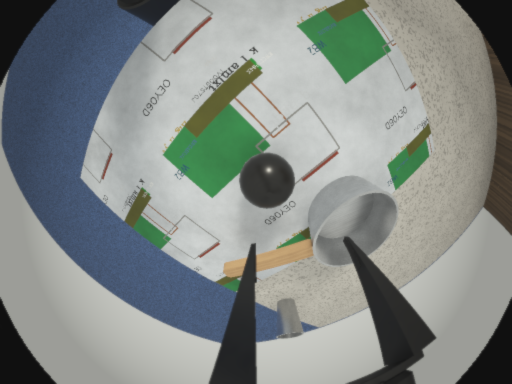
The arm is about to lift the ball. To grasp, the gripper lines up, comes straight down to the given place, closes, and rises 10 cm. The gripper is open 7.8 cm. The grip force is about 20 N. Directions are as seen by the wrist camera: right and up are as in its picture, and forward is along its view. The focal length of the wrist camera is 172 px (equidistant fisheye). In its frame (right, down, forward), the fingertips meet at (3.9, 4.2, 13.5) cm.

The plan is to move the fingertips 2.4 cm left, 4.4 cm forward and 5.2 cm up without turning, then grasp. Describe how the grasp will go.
It's held firmly, and lifts cleanly.
